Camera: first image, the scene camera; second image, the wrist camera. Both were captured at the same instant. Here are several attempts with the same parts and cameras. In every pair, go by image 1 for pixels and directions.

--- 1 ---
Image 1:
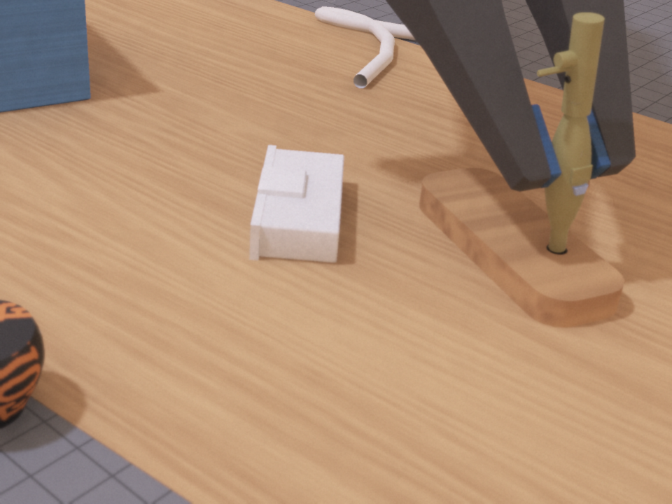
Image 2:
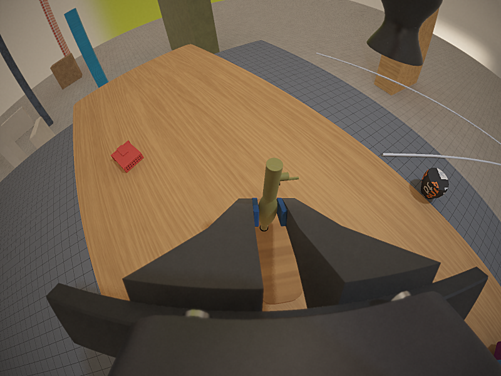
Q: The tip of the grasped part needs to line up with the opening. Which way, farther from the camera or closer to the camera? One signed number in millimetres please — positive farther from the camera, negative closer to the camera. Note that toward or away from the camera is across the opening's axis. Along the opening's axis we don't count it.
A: 0

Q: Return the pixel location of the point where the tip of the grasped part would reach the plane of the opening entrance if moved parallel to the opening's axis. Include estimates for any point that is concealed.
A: (556, 249)

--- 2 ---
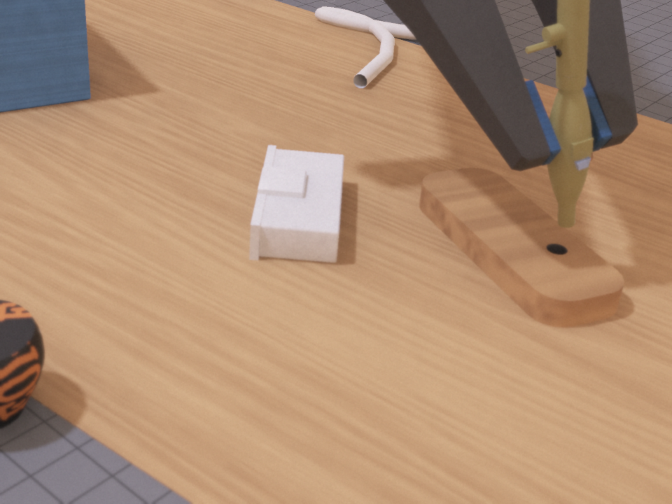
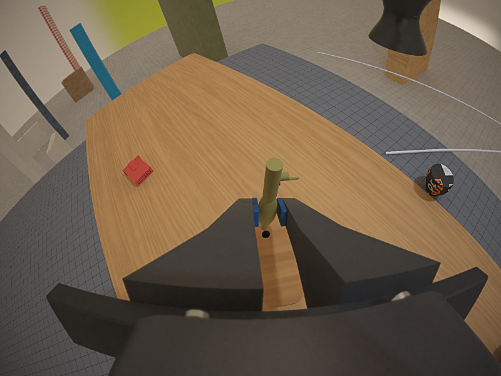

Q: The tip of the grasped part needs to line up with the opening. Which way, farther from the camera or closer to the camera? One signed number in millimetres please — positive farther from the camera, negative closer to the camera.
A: 1

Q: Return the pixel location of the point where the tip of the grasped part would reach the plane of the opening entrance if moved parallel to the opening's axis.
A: (559, 251)

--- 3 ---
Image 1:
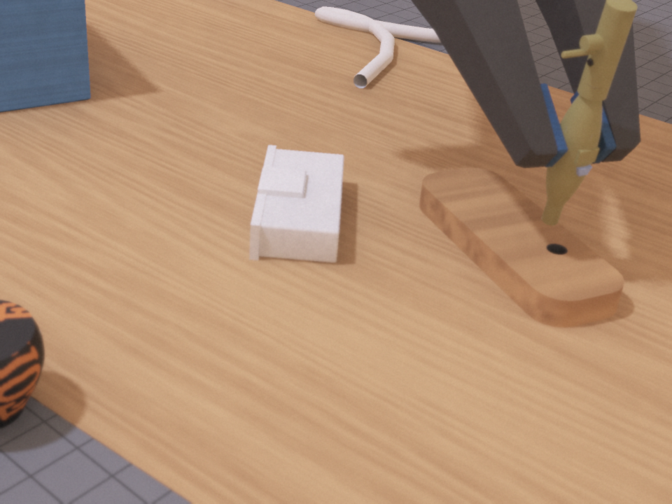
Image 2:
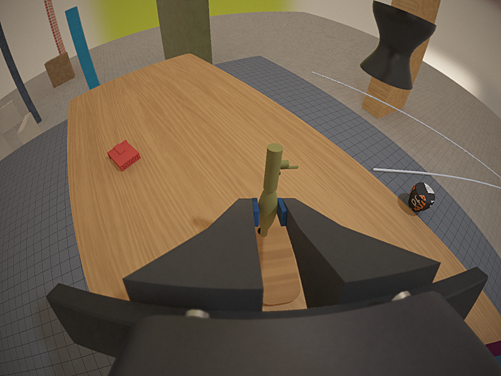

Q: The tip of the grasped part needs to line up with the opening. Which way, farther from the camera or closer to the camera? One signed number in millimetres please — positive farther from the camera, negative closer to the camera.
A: -3

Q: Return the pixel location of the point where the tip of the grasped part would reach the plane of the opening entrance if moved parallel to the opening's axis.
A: (545, 239)

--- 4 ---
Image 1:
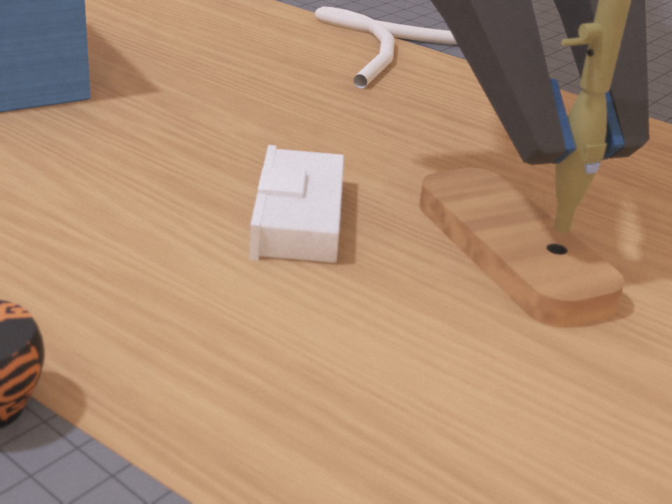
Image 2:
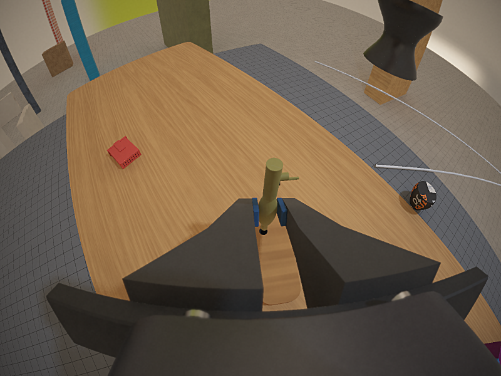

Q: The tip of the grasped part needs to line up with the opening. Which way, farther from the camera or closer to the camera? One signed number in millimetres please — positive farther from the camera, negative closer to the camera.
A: 0

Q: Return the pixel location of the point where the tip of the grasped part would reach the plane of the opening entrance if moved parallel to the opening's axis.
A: (556, 249)

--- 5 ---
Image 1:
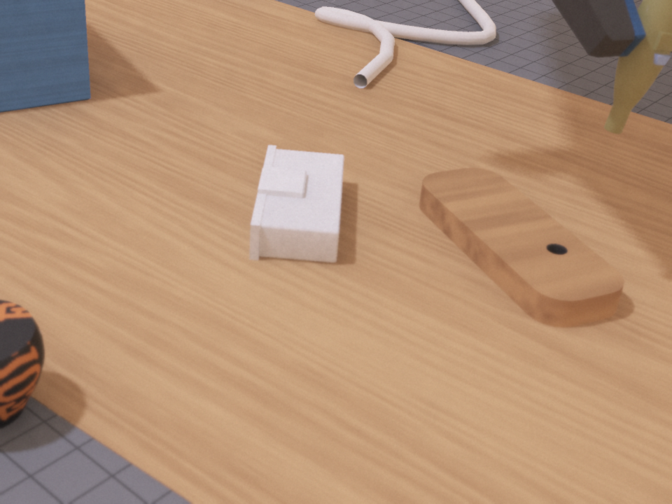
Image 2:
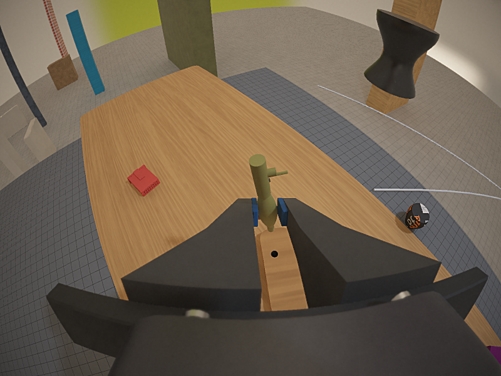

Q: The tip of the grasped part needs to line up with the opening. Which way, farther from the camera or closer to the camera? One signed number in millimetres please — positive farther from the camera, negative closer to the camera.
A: 0

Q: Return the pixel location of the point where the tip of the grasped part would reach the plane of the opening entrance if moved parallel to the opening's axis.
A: (581, 255)

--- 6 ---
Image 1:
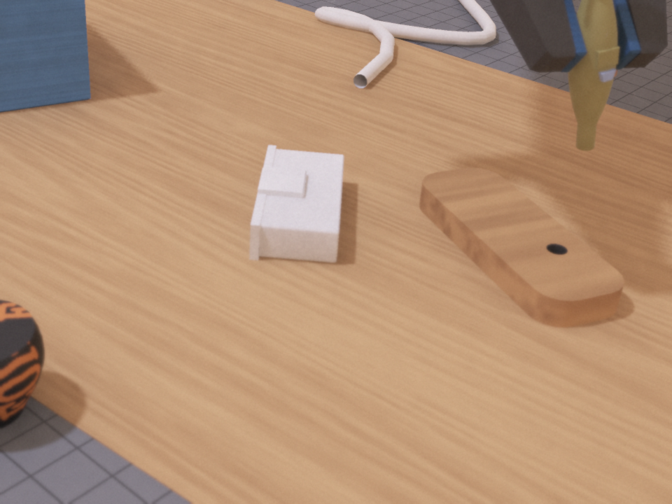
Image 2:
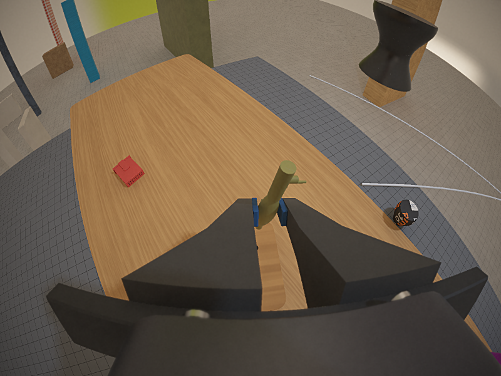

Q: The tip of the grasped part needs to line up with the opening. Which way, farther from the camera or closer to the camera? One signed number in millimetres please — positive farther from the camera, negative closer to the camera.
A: 3

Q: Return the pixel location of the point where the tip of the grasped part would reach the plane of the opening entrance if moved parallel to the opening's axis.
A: (559, 257)
